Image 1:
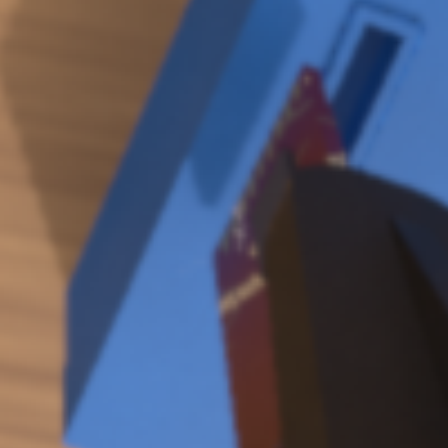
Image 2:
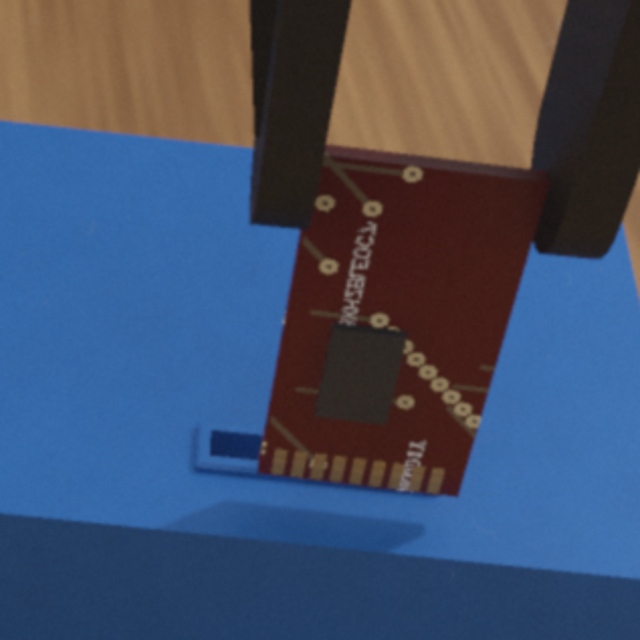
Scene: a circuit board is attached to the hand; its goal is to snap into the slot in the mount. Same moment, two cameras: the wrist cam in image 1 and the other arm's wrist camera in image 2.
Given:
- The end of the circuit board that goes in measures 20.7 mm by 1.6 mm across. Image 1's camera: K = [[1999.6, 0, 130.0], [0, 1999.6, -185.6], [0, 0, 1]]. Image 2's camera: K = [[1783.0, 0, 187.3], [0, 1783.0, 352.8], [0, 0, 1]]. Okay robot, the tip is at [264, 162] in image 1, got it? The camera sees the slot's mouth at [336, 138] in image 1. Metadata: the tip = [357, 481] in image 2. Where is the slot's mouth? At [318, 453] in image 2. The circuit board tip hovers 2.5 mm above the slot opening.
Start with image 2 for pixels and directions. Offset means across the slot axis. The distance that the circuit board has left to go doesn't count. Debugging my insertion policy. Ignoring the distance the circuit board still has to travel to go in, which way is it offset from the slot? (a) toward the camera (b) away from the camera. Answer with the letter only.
a
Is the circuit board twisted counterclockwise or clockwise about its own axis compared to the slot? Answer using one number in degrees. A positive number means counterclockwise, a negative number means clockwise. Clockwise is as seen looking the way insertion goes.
-1.3
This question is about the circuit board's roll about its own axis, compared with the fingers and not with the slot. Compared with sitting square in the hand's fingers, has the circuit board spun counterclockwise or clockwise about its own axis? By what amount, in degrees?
Clockwise, 1.3 degrees
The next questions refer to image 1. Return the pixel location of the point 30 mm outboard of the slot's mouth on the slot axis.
[382, 296]
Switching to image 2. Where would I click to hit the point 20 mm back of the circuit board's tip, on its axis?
[391, 335]
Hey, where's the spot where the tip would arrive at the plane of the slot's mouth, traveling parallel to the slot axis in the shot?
[353, 498]
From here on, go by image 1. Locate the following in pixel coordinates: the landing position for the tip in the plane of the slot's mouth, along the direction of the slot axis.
[262, 151]
